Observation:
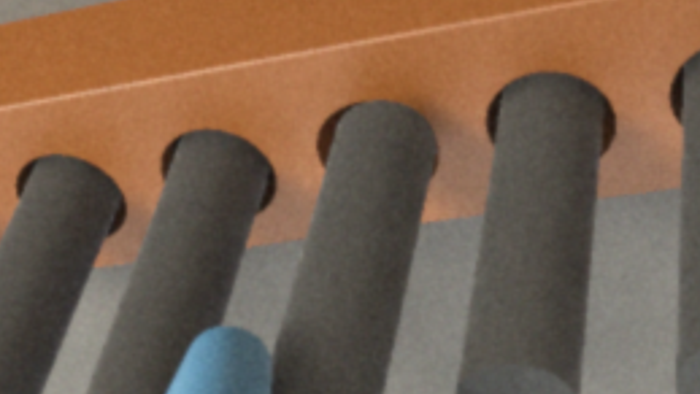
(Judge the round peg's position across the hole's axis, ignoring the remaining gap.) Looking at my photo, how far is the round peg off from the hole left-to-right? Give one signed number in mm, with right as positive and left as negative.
+1 mm
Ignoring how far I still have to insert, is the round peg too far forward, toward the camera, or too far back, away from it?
It's too far forward.
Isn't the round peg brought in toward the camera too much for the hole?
Yes
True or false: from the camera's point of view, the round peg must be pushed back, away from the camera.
True
